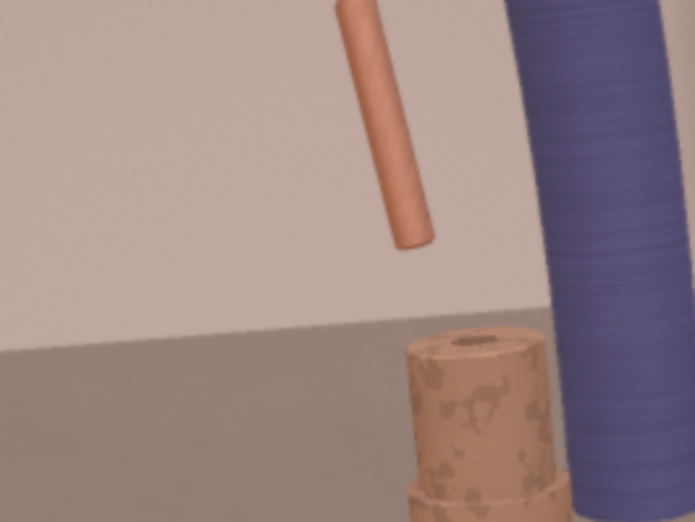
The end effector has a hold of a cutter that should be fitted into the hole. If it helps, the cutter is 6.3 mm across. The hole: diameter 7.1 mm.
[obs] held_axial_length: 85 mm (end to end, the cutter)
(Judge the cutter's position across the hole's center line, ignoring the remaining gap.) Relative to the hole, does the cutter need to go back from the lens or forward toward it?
Forward toward the lens, 6.9 mm.
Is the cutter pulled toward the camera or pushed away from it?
pushed
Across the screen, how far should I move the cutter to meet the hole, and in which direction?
7.4 mm to the right
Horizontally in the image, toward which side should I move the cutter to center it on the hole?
The right.
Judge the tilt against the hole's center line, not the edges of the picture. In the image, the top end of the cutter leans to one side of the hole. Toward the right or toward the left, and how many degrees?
Toward the left, 8°
